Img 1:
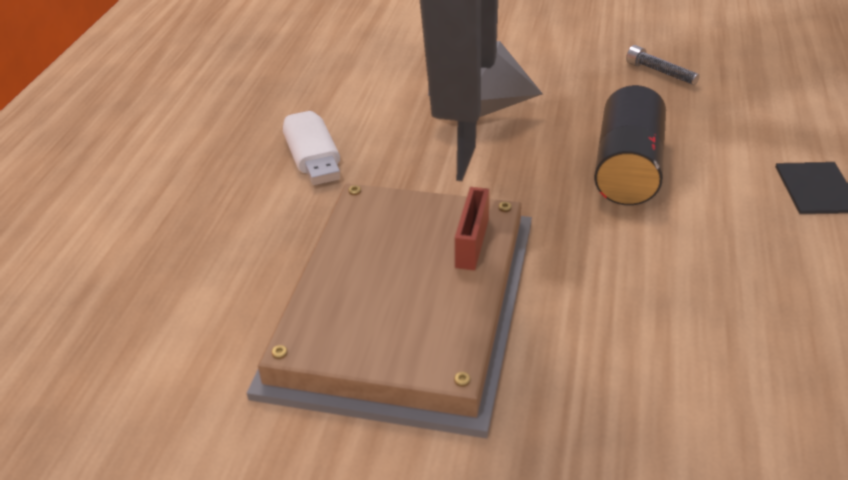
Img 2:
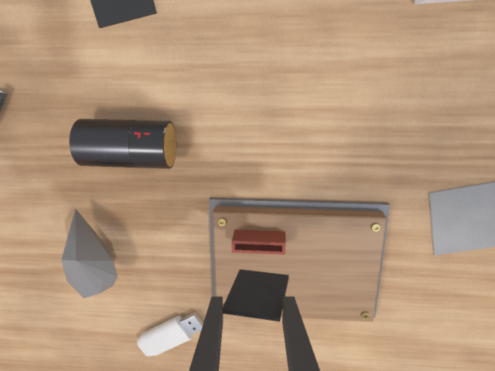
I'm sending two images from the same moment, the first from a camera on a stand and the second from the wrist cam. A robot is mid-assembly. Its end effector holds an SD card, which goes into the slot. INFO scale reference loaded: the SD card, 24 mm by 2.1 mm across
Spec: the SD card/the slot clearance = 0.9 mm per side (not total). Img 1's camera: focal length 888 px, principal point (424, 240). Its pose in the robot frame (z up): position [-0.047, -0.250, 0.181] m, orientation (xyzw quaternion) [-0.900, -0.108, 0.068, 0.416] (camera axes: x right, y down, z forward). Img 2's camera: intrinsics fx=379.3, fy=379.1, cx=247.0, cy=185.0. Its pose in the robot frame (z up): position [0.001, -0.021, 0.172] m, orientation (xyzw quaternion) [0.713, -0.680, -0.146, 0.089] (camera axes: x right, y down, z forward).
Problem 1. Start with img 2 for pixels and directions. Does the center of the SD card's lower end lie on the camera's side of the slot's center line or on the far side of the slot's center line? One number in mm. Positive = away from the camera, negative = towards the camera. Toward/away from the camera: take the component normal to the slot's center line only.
1.0
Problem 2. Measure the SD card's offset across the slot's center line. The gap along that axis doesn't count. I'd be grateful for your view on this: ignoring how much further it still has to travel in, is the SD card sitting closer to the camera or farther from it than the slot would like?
farther
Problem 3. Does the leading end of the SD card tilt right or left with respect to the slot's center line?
Right
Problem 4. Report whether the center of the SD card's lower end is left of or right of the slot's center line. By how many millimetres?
4.2 mm right
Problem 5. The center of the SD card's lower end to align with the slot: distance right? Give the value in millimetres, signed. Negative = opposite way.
-4.2
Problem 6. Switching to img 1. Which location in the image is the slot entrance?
(472, 212)
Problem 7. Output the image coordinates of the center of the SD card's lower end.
(466, 164)
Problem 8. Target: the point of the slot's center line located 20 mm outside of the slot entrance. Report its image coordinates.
(472, 165)
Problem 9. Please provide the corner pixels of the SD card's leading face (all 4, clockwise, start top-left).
(469, 147), (475, 147), (462, 182), (456, 181)
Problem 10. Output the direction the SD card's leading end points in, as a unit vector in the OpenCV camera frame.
[0.00, 0.84, 0.55]
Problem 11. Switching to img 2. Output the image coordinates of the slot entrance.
(258, 247)
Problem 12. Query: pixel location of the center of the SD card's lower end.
(264, 273)
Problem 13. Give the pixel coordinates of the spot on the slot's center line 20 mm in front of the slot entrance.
(255, 267)
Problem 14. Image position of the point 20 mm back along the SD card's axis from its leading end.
(256, 298)
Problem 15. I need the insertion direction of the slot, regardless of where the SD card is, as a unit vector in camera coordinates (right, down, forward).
[0.09, -0.32, 0.94]
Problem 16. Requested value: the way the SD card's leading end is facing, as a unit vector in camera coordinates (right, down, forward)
[0.21, -0.32, 0.92]
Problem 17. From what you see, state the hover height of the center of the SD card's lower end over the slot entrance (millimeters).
23.1
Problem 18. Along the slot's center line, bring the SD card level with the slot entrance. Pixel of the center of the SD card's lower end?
(266, 250)
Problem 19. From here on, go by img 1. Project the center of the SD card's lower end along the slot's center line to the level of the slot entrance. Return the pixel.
(466, 219)
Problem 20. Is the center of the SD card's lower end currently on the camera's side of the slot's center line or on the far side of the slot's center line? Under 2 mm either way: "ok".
Camera's side
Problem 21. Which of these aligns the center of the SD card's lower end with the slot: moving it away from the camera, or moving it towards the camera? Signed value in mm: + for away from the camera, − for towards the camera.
3.8
